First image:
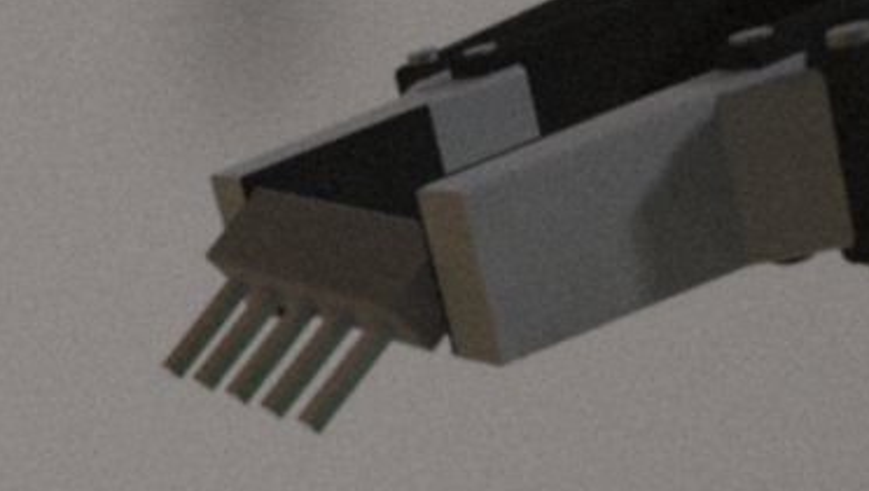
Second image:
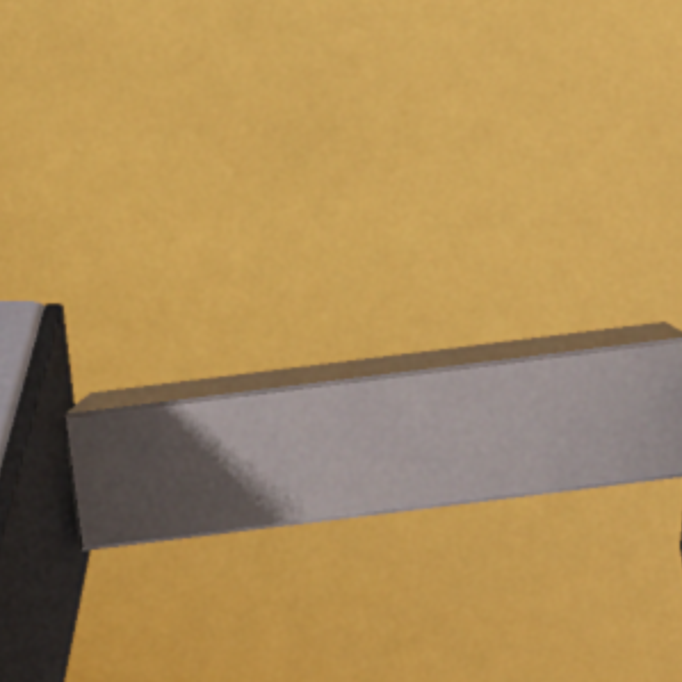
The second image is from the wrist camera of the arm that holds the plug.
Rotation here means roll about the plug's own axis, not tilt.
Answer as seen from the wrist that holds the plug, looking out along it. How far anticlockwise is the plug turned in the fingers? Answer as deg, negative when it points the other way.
7
